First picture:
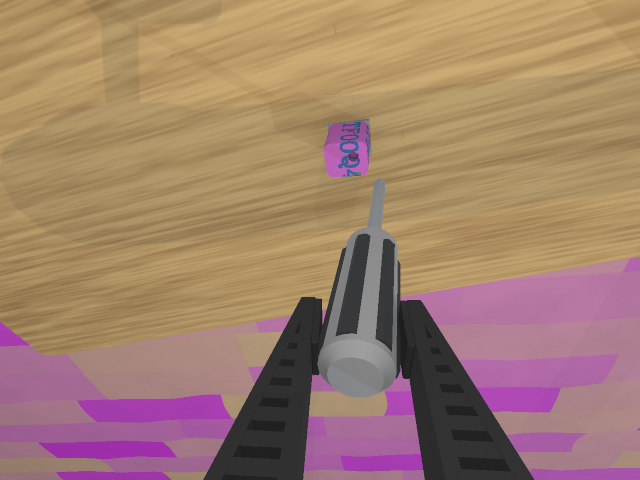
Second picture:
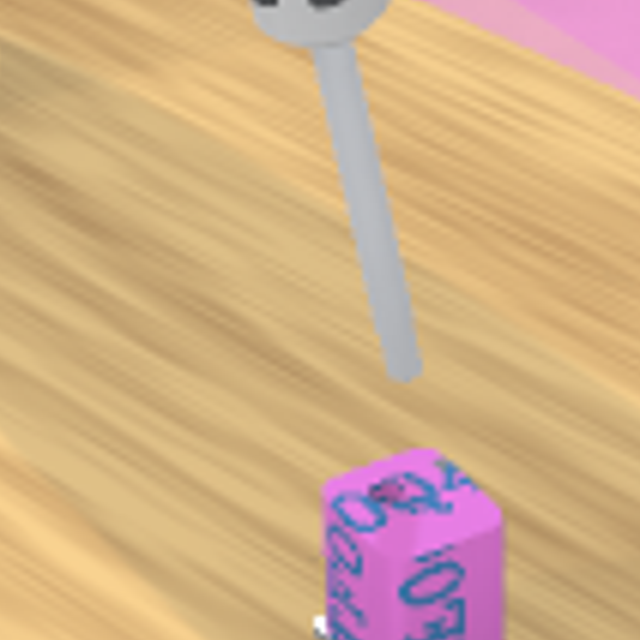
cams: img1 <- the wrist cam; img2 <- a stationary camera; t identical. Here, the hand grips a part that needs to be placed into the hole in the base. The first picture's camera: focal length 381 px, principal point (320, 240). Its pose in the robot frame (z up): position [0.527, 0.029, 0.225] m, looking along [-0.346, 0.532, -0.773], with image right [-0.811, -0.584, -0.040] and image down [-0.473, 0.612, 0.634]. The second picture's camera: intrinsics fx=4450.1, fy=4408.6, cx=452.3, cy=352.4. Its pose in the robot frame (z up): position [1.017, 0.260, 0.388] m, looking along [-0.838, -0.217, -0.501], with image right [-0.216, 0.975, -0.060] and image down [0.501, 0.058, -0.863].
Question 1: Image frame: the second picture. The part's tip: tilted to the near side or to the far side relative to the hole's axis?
far side
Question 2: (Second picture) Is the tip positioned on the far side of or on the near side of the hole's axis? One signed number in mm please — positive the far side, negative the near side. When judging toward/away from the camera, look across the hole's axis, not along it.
19
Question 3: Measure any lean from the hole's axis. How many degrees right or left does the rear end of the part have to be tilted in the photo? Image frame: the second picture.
8.6° right.
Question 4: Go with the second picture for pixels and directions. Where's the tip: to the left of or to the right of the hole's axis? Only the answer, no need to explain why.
right
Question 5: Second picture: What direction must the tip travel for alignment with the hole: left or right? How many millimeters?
left, 3 mm
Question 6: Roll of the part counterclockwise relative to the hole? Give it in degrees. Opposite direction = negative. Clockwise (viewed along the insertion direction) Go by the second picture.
5.3
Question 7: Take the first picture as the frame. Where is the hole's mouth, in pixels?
(353, 156)
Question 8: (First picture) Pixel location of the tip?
(380, 183)
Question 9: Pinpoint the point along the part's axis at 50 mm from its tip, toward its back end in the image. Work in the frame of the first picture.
(374, 223)
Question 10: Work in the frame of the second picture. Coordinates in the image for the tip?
(405, 371)
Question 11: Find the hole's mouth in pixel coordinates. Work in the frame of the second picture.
(387, 492)
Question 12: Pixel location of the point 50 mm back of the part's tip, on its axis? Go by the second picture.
(349, 124)
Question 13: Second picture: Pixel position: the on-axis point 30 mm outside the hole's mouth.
(383, 332)
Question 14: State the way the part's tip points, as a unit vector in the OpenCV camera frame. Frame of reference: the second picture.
[0.16, 0.74, 0.66]
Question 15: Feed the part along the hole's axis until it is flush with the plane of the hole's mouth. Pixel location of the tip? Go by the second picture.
(406, 422)
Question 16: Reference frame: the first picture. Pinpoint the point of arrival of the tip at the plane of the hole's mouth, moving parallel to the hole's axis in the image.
(380, 174)
